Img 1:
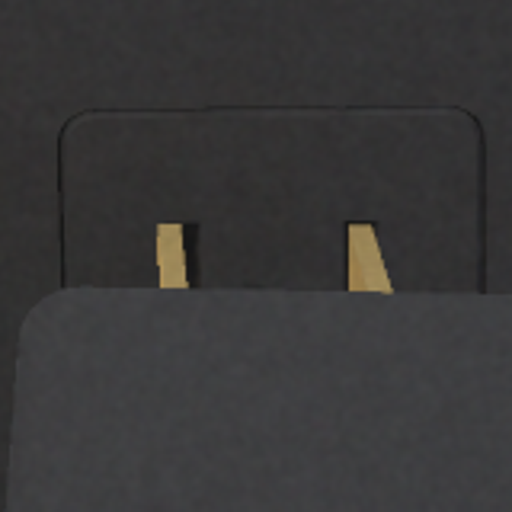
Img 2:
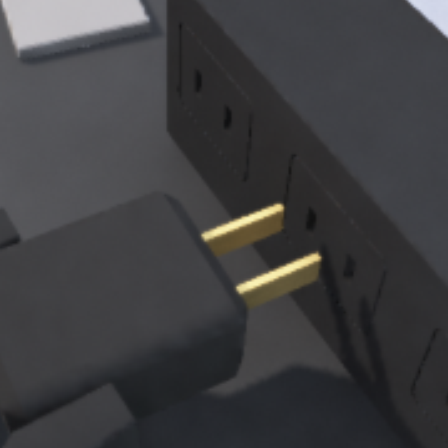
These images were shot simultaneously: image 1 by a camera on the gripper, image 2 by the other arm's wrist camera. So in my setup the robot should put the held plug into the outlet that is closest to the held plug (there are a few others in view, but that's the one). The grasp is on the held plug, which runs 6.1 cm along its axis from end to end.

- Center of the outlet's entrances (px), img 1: (272, 269)
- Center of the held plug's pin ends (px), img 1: (264, 265)
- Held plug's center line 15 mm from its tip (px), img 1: (290, 405)
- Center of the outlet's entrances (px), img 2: (329, 246)
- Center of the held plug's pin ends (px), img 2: (300, 240)
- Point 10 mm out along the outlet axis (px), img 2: (284, 266)
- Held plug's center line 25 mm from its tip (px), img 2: (176, 291)
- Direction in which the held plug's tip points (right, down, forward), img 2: [0.85, -0.35, 0.40]
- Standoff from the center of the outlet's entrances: 6.2 mm
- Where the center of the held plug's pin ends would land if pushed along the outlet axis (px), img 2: (328, 227)
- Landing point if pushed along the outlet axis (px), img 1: (251, 218)
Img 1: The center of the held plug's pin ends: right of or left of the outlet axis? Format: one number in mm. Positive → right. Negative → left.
-0.5
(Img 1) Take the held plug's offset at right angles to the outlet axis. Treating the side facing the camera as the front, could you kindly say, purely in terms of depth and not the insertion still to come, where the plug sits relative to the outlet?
In front of it
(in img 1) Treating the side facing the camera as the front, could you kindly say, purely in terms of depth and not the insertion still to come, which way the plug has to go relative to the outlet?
Toward the back
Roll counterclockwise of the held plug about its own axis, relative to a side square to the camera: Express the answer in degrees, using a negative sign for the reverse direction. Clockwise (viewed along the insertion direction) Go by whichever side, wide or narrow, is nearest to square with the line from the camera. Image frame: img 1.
-9
